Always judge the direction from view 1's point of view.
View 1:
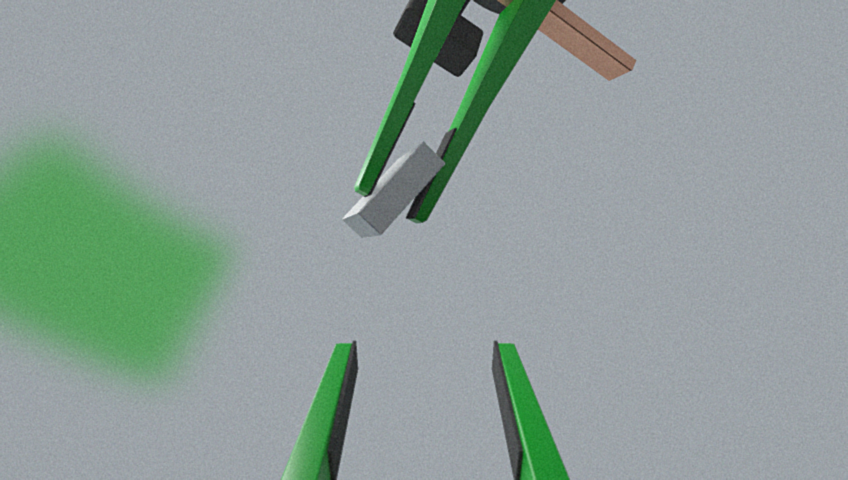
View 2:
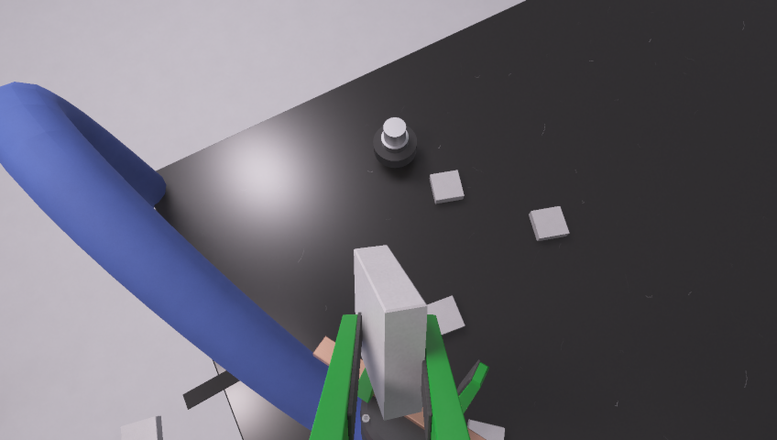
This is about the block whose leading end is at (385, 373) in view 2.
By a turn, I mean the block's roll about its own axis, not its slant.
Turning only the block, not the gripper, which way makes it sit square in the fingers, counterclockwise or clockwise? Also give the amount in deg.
counterclockwise, 17 degrees

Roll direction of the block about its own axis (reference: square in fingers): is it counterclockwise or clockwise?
clockwise
